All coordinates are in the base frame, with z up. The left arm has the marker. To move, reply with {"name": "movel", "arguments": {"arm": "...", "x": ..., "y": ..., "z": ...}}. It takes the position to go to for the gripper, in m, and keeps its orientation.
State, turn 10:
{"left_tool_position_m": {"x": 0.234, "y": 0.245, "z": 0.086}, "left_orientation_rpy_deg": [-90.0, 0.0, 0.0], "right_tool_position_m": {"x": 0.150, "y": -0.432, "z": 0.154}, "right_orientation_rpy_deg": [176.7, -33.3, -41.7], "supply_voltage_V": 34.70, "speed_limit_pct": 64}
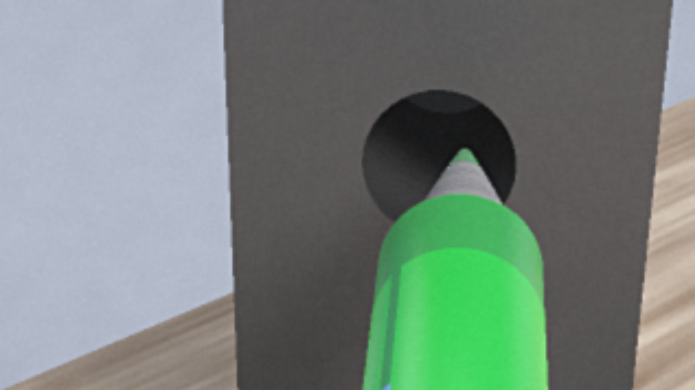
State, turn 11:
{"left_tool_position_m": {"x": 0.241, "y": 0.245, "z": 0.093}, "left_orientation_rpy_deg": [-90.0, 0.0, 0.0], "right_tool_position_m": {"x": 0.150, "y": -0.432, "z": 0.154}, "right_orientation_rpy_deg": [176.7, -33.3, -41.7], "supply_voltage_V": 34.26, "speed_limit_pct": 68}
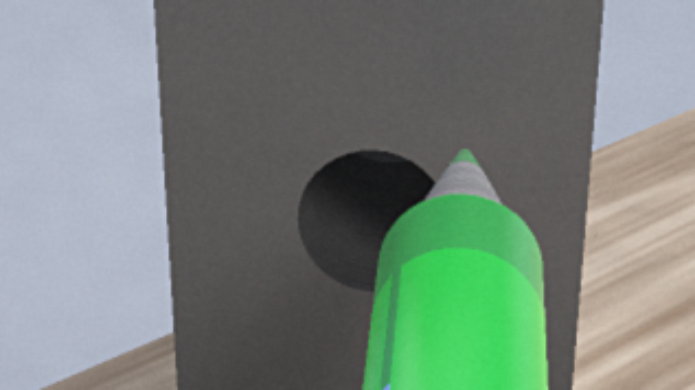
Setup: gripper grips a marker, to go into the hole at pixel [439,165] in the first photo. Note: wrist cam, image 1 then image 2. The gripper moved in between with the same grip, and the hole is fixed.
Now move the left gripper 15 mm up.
{"name": "movel", "arguments": {"arm": "left", "x": 0.241, "y": 0.245, "z": 0.108}}

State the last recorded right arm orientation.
[176.7, -33.3, -41.7]
